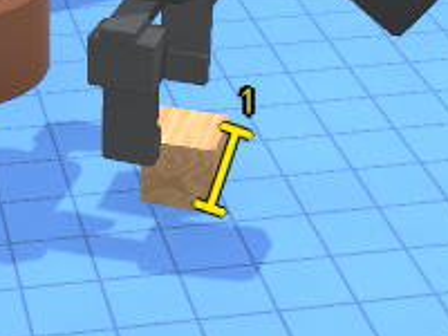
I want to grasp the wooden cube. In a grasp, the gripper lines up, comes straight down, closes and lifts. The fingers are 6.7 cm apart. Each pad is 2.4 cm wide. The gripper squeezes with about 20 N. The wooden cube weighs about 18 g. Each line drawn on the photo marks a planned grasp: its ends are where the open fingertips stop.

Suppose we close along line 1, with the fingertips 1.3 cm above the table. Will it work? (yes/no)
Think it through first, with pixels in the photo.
Open fingertips: (209, 208) and (236, 130)
Way in: clear.
The fingers overlap it by 1.9 cm from their tips.
Width at the pads: 3.0 cm
Once gripped, the pads press on it head-on.
Weight: about 18 g
Center of mass: (185, 159), 1.3 cm horizontally from the middle of where it's gripped
The pads can hold that.
Answer: yes
